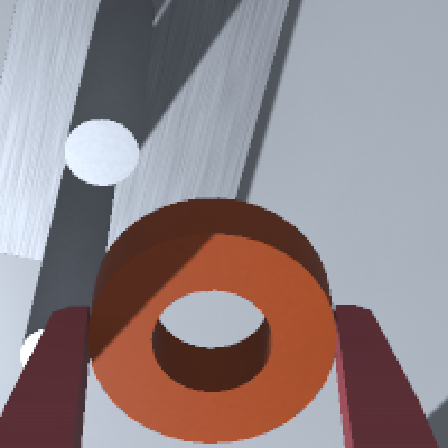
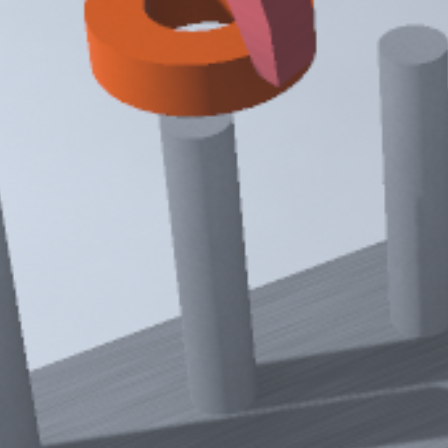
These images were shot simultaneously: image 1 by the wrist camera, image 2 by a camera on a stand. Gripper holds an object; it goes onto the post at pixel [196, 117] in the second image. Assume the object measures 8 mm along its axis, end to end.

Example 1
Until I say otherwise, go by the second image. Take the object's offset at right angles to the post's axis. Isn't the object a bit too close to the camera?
Yes
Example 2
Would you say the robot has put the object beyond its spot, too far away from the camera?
No
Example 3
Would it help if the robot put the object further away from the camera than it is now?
Yes
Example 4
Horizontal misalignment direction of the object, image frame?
right
